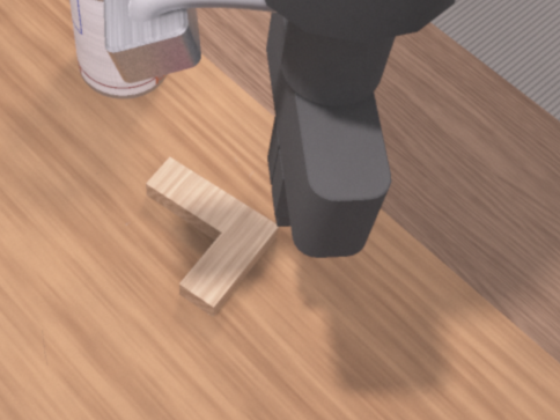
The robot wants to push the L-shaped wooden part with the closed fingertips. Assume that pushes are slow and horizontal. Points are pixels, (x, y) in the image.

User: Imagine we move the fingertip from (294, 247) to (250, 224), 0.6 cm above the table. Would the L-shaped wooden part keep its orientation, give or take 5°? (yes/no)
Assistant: no
